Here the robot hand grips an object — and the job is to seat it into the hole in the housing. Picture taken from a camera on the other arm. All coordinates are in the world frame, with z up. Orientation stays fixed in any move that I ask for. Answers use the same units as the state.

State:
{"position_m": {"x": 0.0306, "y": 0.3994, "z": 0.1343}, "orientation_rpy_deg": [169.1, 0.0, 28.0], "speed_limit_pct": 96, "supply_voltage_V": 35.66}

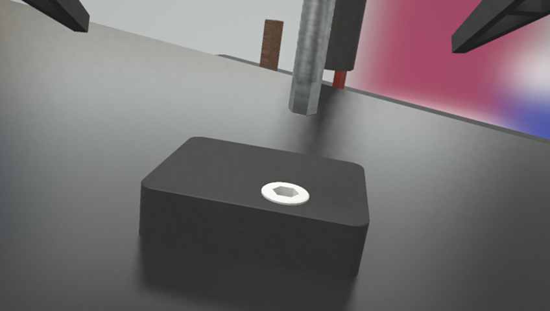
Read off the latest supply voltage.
35.66 V

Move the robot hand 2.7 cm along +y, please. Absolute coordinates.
{"x": 0.0306, "y": 0.4264, "z": 0.1343}

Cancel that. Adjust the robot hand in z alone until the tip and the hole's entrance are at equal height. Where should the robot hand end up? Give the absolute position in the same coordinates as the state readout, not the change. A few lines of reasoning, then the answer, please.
Now at {"x": 0.0306, "y": 0.3994, "z": 0.1343}
Move by {"x": 0.0000, "y": 0.0000, "z": -0.0269}
x: 0.0306 + 0.0000 = 0.0306
y: 0.3994 + 0.0000 = 0.3994
z: 0.1343 - 0.0269 = 0.1074
Final answer: {"x": 0.0306, "y": 0.3994, "z": 0.1074}
